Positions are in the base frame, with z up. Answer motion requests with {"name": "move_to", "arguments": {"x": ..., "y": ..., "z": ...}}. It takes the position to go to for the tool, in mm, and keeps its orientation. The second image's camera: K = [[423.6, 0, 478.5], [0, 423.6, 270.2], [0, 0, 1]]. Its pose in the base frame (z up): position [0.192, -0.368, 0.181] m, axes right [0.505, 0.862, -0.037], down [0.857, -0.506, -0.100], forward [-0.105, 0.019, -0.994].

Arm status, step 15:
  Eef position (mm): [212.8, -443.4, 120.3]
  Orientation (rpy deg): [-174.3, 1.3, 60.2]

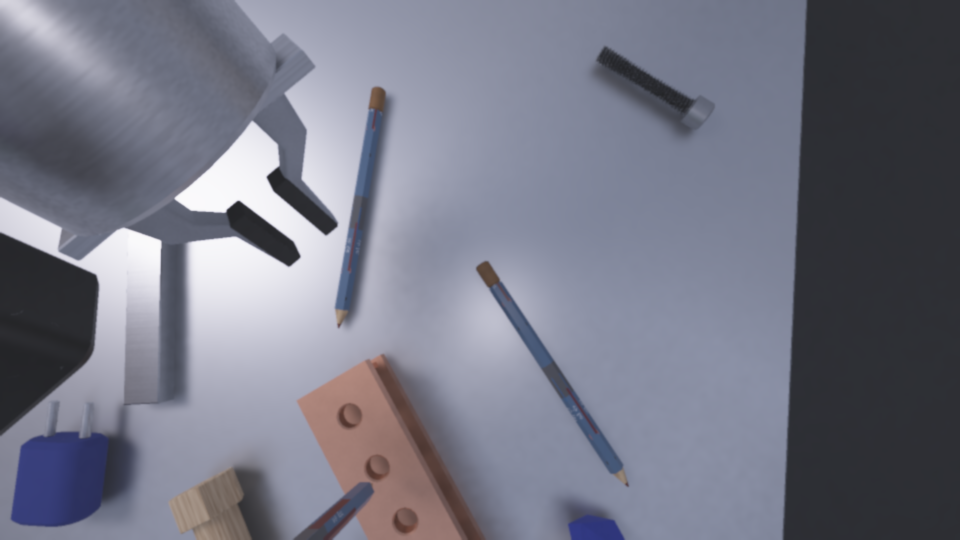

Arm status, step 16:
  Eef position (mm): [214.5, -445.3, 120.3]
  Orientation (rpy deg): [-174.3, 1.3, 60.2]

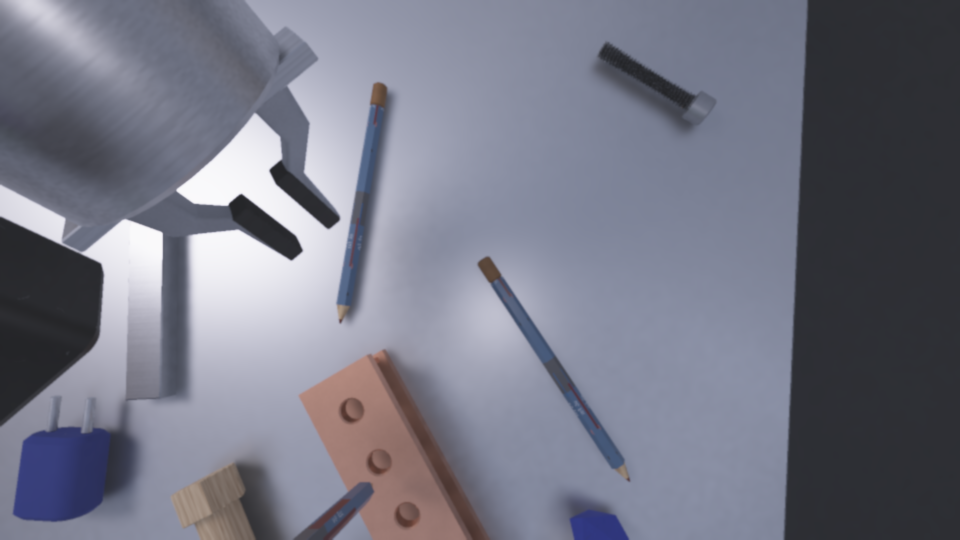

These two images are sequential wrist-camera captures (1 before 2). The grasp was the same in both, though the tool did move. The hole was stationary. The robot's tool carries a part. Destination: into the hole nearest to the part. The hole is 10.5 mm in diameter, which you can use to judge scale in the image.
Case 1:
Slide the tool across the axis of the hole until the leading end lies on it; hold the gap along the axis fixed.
{"name": "move_to", "arguments": {"x": 210.1, "y": -443.0, "z": 120.3}}
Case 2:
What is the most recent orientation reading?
[-174.3, 1.3, 60.2]
